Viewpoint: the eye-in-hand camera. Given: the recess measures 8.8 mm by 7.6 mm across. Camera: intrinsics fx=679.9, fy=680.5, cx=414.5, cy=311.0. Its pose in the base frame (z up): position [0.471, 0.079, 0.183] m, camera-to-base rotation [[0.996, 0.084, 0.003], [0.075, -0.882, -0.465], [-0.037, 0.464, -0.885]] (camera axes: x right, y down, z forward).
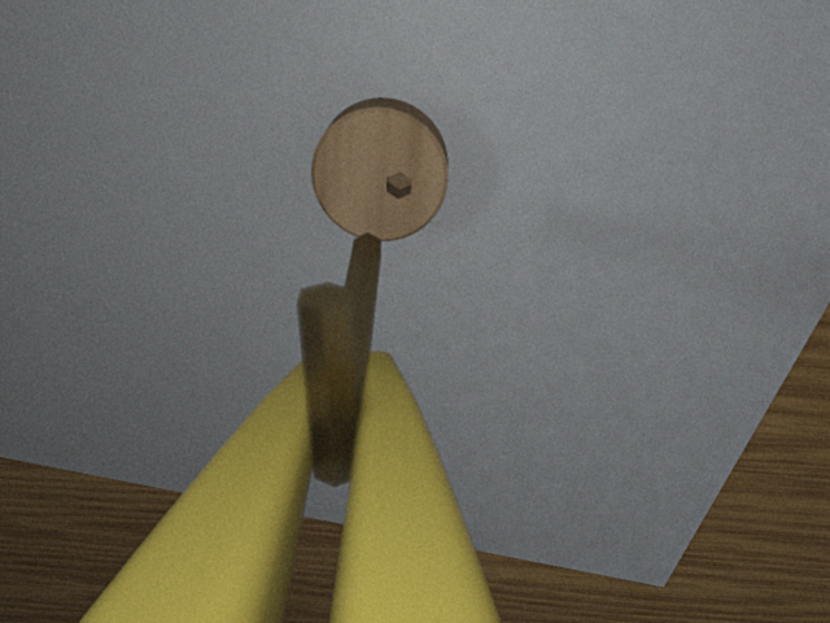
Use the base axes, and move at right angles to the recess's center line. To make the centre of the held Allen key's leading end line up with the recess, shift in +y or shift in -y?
+y
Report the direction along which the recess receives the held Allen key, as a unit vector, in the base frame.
[0.00, 0.00, -1.00]
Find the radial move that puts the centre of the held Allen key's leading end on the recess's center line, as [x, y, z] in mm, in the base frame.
[5.9, 6.7, 0.0]
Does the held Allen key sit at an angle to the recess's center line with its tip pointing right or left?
Left
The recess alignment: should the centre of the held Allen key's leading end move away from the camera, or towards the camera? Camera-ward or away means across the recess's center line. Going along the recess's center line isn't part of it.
Towards
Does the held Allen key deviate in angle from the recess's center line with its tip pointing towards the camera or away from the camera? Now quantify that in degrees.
1° towards
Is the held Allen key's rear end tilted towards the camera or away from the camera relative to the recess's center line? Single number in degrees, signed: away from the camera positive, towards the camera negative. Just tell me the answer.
1
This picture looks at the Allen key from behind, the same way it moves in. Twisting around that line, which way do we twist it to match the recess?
Clockwise.
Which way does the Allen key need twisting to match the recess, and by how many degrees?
Clockwise, 4°
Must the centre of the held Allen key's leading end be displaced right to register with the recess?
Yes
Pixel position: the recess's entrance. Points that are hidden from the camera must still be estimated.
x=399, y=185
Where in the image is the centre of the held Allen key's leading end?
x=367, y=245
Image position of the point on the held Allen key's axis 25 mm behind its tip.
x=361, y=289
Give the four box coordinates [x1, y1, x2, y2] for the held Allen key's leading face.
[356, 234, 379, 257]
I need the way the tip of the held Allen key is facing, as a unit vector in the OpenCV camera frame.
[0.00, -0.49, 0.87]
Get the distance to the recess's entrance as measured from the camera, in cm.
20.9 cm
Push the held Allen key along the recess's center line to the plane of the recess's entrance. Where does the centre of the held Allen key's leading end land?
x=378, y=205
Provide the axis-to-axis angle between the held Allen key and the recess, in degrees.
3
